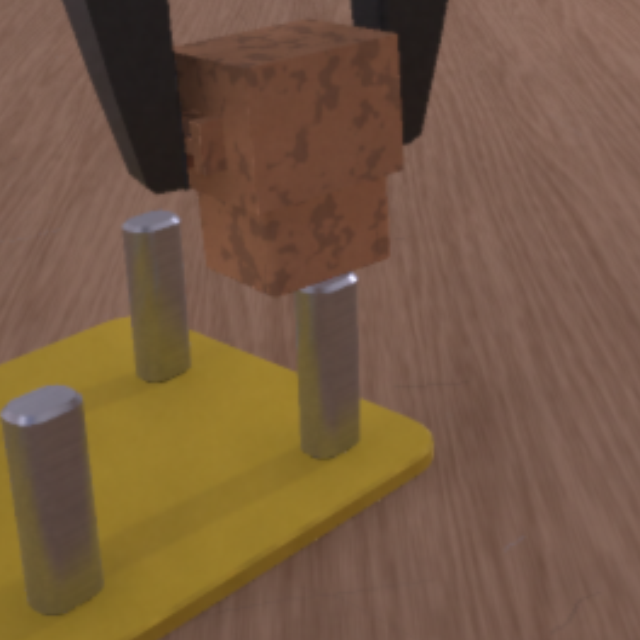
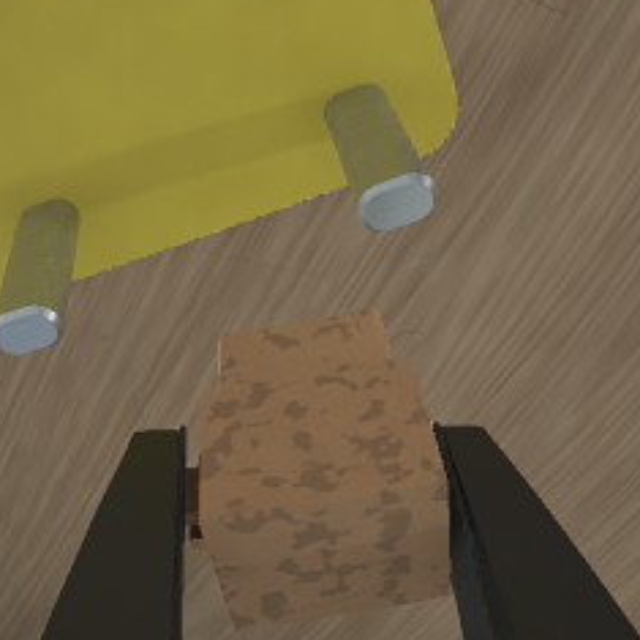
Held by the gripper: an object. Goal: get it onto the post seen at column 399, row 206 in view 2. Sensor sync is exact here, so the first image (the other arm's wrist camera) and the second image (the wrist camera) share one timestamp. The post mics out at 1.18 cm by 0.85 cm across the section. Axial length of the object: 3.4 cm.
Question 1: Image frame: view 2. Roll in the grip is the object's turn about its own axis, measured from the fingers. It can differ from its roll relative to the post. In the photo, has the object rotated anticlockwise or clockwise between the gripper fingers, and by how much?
It has rotated 12° anticlockwise between the fingers.

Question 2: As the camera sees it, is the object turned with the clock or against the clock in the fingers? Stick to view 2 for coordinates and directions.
against

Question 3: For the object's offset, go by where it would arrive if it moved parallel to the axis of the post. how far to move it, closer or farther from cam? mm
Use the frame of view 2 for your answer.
closer, 14.3 mm

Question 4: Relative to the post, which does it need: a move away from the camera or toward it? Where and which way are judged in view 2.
toward

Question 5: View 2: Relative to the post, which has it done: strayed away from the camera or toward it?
away

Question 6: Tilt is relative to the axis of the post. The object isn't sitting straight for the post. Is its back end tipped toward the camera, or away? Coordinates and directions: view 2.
Toward

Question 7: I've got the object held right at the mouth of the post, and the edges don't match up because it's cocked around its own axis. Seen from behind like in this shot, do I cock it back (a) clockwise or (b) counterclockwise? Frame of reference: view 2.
b

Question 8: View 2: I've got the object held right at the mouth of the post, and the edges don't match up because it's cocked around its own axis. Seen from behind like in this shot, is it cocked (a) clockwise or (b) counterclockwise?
a

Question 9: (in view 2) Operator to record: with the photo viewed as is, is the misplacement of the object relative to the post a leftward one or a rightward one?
Leftward

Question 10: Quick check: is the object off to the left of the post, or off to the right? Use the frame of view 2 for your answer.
It's off to the left.

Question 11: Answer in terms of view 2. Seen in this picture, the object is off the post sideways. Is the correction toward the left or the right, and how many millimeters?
Toward the right, 19.2 mm
